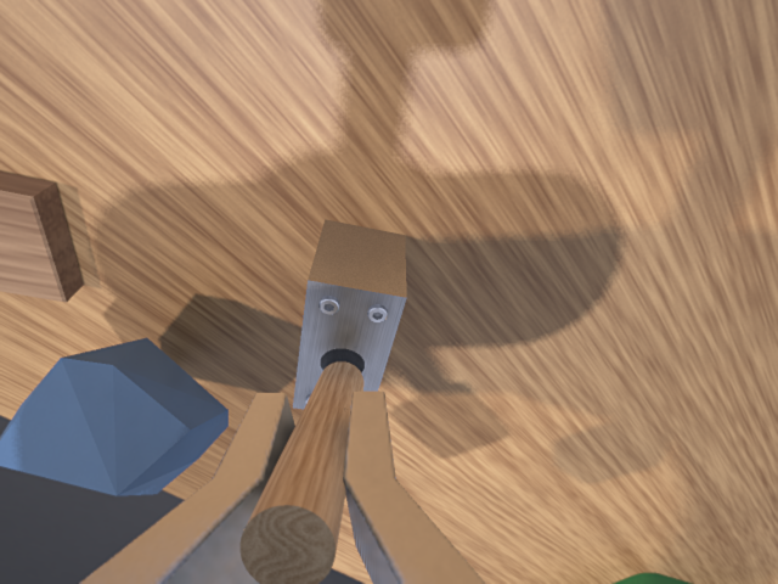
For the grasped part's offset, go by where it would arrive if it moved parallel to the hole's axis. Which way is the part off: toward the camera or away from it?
Away from the camera, 1.8 mm.

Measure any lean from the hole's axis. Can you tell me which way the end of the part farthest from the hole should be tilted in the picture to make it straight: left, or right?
Right

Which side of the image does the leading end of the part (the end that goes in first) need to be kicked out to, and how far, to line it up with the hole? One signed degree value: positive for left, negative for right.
4°

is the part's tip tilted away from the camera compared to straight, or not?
yes
